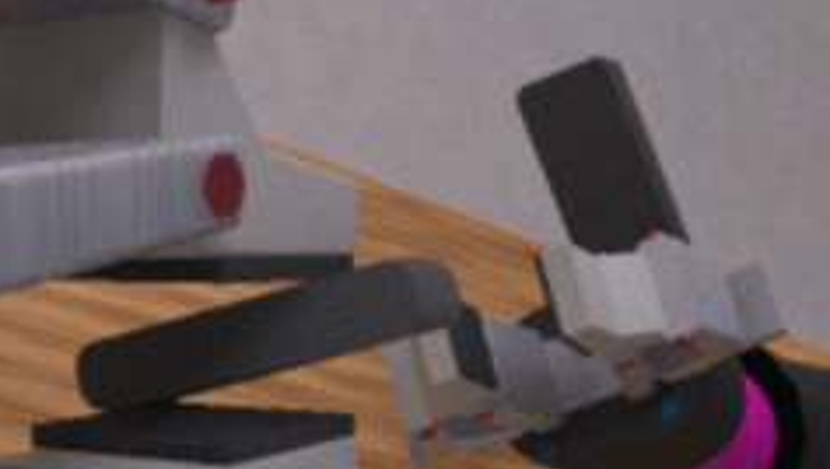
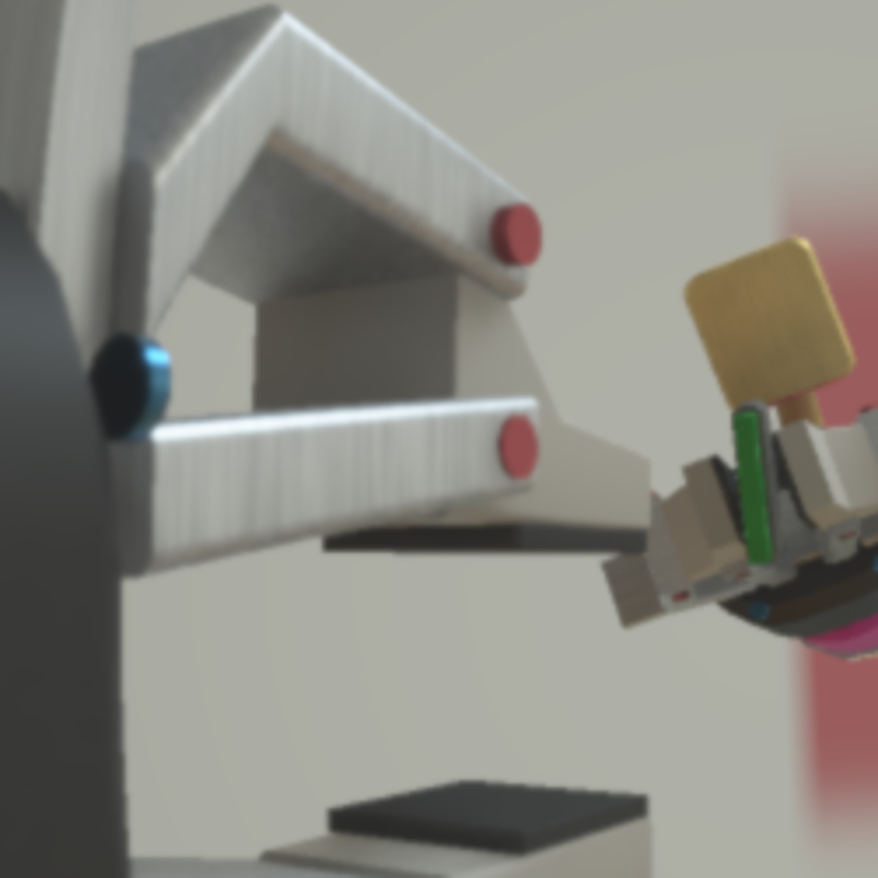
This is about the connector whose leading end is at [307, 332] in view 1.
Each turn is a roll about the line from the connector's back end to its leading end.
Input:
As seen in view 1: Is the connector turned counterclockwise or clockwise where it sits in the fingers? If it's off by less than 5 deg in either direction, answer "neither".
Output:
counterclockwise
